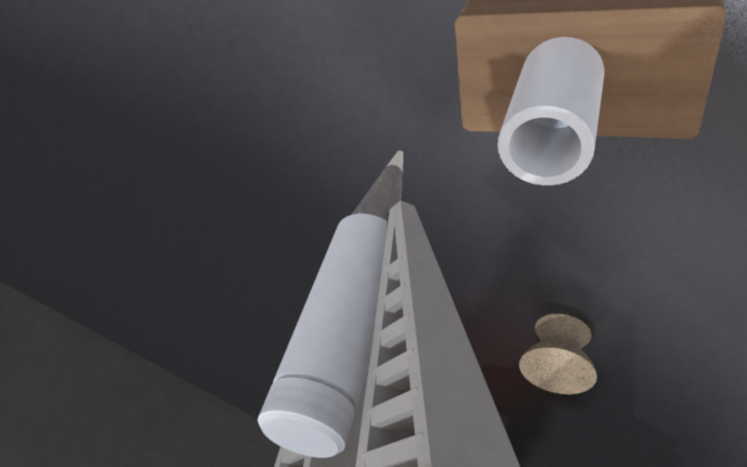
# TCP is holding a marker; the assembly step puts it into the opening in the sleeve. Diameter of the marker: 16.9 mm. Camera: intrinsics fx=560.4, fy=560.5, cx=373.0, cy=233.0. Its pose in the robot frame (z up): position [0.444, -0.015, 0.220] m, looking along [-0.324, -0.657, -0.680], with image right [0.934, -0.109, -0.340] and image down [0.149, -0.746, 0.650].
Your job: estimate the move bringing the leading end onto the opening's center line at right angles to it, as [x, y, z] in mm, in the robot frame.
[37.6, -9.8, 0.0]
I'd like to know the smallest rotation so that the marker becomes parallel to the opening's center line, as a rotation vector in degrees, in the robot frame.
[-4, -5, 0]
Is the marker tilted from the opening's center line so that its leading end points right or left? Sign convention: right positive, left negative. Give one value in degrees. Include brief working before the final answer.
Leading end at (400, 152)
50 mm back along its center line: (352, 287)
If it were straight, that would be at (332, 275)
The difference has a component of 22.8 px right
At about 4.39 px/mm, that's 22.8 / 4.39 = 5.2 mm
Its rear end leans asin(5.2 / 50) = 6° that way, so its leading end points left
So: -6
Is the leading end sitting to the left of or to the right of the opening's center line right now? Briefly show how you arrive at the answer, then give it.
Leading end at (400, 152), opening at (544, 148)
Gap along the axis ≈ 24.4 mm
Pushed straight in, it lands at (424, 110)
Its miss has a component of 125.9 px left
Scale that way ≈ 3.24 px/mm
Offset = 125.9 / 3.24 = 38.9 mm
So: Left
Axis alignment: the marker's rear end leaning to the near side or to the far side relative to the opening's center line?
Far side
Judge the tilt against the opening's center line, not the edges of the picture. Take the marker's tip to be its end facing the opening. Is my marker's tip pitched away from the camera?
No.
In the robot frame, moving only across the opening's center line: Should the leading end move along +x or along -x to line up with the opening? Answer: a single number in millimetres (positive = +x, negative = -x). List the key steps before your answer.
Move right ≈ 38.8 mm, along [0.95, -0.30, 0.00]
Move to the far side ≈ -1.9 mm, along [-0.30, -0.95, 0.00]
x: 38.8 × 0.95 + -1.9 × -0.3 = 37.4 mm
So: 37.4
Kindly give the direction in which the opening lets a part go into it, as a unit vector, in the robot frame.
[0.00, 0.00, -1.00]
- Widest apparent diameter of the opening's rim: 72 px
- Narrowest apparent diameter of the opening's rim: 59 px
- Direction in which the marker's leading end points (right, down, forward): [0.25, -0.71, 0.66]
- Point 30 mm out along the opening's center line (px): (529, 209)
